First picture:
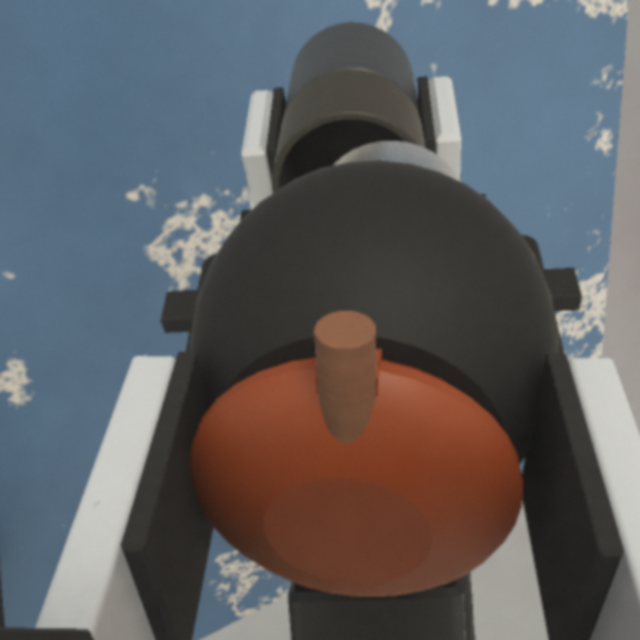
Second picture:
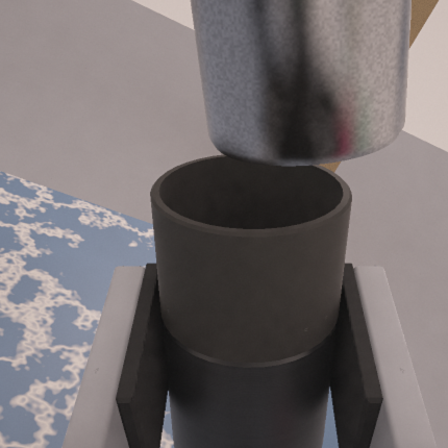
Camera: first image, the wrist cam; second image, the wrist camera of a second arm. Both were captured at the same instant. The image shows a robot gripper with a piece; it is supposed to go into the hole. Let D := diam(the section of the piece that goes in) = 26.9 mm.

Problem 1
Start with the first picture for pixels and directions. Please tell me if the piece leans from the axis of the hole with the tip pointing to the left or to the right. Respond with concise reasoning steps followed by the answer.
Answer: Tip at (392, 208)
50 mm back along its center line: (365, 399)
If it were straight, that would be at (406, 402)
The difference has a component of 40.9 px to the left
At about 7.84 px/mm, that's 40.9 / 7.84 = 5.2 mm
Its tail end leans asin(5.2 / 50) = 6° that way, so its tip points to the right
So: right

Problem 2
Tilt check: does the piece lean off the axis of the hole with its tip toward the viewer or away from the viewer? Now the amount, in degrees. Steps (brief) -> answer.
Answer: Tip at (392, 208)
50 mm back along its center line: (365, 399)
If it were straight, that would be at (406, 402)
The difference has a component of 2.5 px toward the viewer
At about 5.68 px/mm, that's 2.5 / 5.68 = 0.4 mm
Its tail end leans asin(0.4 / 50) = 0° that way
So: 0°
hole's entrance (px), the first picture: (350, 188)
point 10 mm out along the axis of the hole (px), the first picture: (350, 215)
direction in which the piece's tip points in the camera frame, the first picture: [0.11, -0.63, 0.77]
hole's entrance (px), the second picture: (251, 186)
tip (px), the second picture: (304, 133)
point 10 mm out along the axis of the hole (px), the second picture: (252, 119)
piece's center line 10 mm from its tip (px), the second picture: (301, 58)
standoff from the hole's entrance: 8.3 mm
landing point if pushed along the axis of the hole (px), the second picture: (301, 187)
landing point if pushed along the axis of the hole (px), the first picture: (390, 187)
